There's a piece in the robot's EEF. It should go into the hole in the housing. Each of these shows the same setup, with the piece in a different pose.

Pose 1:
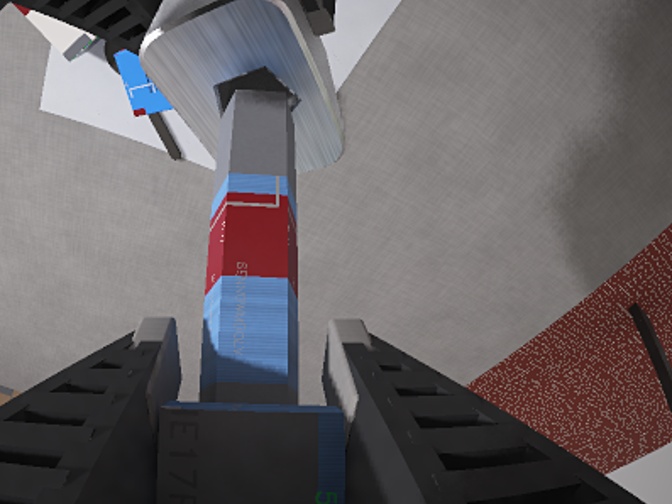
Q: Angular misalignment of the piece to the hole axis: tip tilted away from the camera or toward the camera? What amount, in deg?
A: 6° toward
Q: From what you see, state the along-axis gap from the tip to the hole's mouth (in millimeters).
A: 1.0

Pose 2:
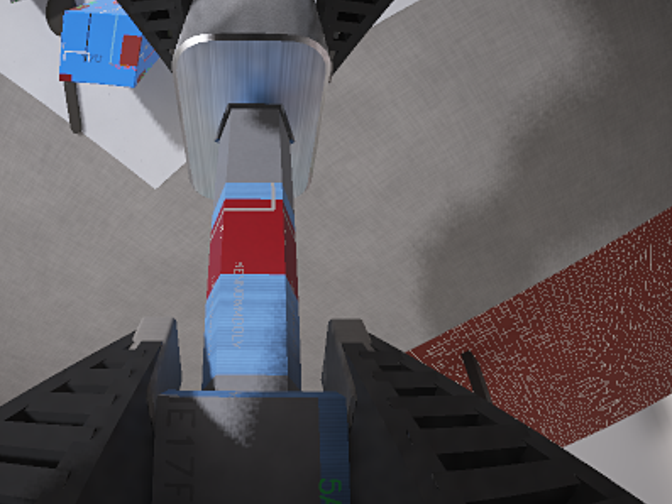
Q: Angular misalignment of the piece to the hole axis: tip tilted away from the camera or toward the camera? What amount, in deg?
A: 0°
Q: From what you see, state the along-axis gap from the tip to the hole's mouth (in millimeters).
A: 0.2

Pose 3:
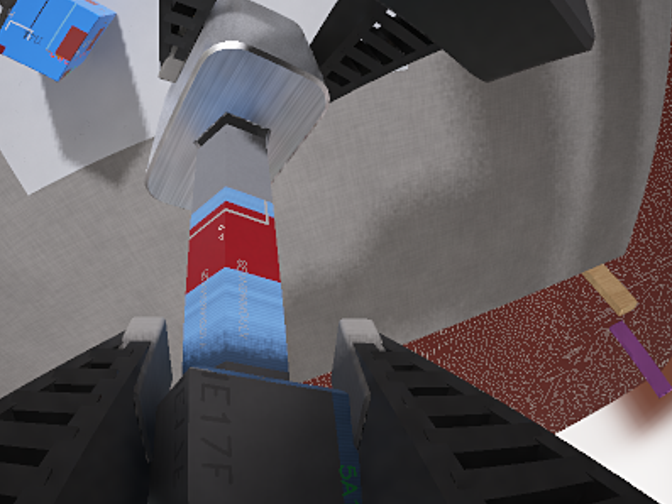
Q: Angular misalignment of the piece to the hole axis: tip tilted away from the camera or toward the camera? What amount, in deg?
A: 0°
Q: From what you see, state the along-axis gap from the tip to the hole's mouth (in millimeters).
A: 2.6

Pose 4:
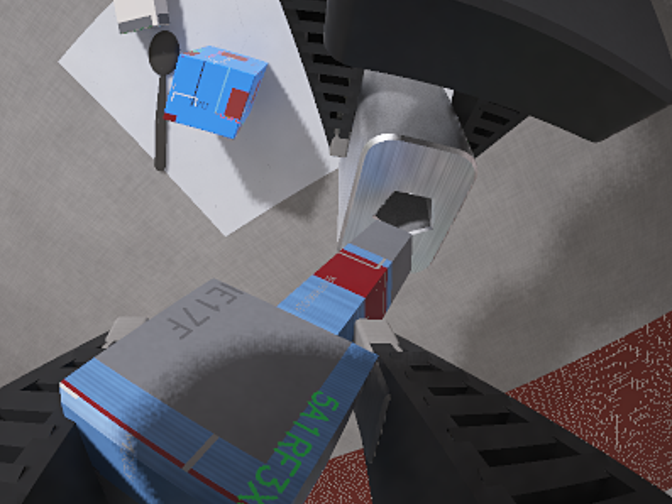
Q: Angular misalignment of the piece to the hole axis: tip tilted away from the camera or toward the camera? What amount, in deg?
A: 31° away
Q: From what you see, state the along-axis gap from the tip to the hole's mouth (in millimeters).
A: 11.8

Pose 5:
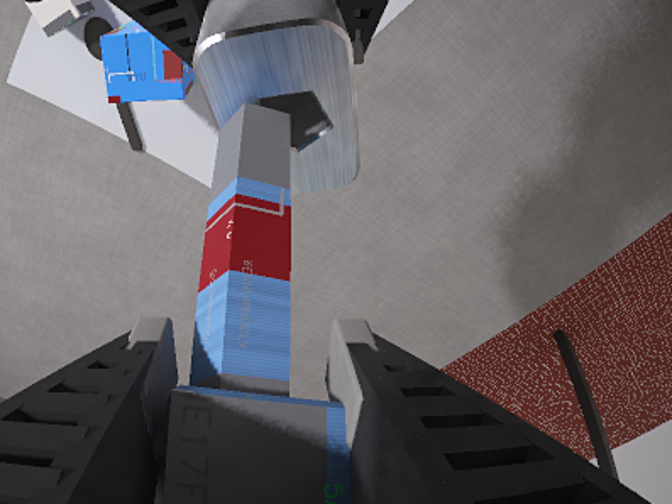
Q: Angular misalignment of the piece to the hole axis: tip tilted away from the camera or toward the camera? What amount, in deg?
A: 1° toward
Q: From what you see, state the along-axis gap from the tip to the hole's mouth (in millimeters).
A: 0.4

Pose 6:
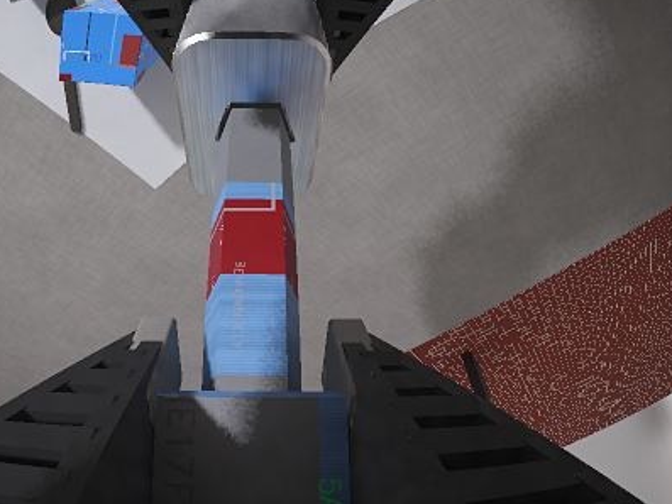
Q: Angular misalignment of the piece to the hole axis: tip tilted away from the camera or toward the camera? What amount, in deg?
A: 0°
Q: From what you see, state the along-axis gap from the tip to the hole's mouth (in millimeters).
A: 0.2
